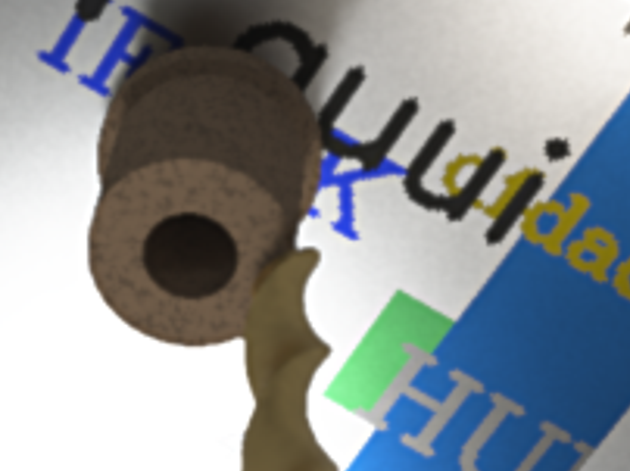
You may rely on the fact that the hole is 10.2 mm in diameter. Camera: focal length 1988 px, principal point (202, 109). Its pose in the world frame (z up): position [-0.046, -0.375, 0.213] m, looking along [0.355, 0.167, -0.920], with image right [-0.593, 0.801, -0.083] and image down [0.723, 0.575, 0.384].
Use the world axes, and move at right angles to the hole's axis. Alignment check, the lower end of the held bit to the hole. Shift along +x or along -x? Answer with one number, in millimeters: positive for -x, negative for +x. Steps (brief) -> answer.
Move right ≈ -10.2 mm, along [-0.49, 0.87, 0.00]
Move to the far side ≈ 0.4 mm, along [0.87, 0.49, 0.00]
x: -10.2 × -0.49 + 0.4 × 0.87 = 5.3 mm
Answer: -5.3

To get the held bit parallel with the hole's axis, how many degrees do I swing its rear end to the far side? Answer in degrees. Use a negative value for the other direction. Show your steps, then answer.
If it were straight, the held bit would be seen about 27° from end-on
It's seen about 25° from end-on
Its rear end leans 27 - 25 = 2° to the near side, so its leading end points to the far side
Answer: 2

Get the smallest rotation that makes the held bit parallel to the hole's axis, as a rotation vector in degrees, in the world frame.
[1, 4, 0]

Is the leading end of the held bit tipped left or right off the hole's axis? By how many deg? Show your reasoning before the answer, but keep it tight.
Leading end at (286, 273)
30 mm back along its center line: (288, 413)
If it were straight, that would be at (271, 426)
The difference has a component of 14.9 px right
At about 11.13 px/mm, that's 14.9 / 11.13 = 1.3 mm
Its rear end leans asin(1.3 / 30) = 2° that way, so its leading end points left
Answer: 2 degrees left

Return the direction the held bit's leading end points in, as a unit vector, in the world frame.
[0.07, -0.01, -1.00]
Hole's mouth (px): (190, 256)
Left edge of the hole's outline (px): (142, 249)
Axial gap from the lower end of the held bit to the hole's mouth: 1.4 mm
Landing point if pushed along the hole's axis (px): (286, 267)
